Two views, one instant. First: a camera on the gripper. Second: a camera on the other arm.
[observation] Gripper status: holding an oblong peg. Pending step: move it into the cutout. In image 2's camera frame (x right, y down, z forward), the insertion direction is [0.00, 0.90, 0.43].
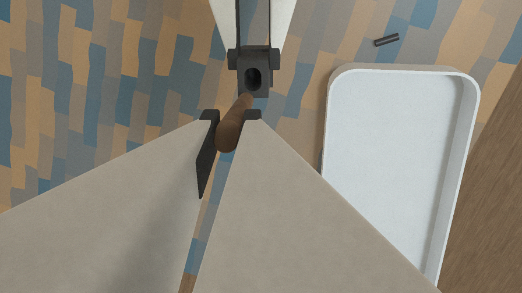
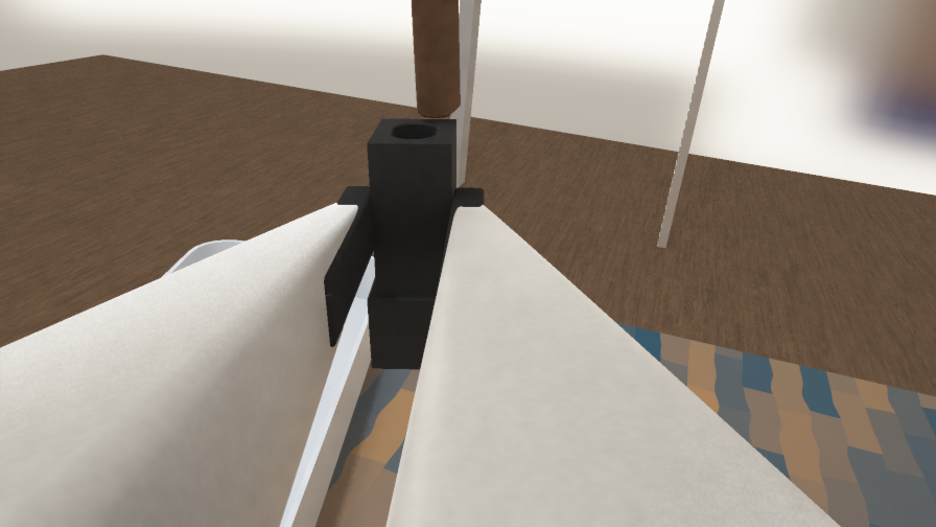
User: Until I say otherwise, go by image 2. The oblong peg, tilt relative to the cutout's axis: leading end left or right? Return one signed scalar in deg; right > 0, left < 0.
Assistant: 1
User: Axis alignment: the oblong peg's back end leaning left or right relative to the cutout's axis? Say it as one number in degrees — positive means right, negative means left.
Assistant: -1
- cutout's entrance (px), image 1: (252, 79)
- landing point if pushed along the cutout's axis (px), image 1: (245, 102)
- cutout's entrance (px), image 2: (414, 130)
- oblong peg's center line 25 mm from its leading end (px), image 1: (240, 112)
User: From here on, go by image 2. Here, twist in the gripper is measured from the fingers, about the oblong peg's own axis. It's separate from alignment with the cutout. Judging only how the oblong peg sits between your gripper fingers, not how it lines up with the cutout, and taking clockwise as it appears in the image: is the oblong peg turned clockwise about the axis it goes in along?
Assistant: Yes
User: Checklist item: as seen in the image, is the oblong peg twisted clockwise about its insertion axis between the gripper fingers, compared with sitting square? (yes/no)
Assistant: Yes
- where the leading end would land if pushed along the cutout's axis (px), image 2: (439, 116)
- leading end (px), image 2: (439, 109)
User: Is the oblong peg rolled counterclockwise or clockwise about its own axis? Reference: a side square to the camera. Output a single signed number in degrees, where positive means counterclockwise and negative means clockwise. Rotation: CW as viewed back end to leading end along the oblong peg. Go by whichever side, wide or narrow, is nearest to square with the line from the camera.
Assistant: -23
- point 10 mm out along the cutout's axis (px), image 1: (251, 84)
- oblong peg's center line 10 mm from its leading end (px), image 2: (437, 55)
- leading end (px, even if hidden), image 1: (245, 103)
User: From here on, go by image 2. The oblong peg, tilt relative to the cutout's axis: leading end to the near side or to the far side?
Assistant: far side
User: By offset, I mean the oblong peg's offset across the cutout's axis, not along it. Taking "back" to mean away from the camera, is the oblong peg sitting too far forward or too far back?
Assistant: too far back
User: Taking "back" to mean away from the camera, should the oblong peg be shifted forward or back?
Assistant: forward
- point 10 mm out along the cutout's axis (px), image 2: (412, 71)
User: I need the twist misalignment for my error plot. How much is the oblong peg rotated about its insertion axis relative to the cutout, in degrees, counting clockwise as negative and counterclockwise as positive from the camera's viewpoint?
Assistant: -18°
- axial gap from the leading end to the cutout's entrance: 0.0013 m
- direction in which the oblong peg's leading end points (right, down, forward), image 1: [0.04, -0.25, 0.97]
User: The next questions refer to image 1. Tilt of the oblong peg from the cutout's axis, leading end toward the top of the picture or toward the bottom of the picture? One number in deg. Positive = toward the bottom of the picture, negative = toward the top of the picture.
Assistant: 7
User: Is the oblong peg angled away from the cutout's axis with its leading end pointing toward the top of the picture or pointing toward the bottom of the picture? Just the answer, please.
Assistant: down
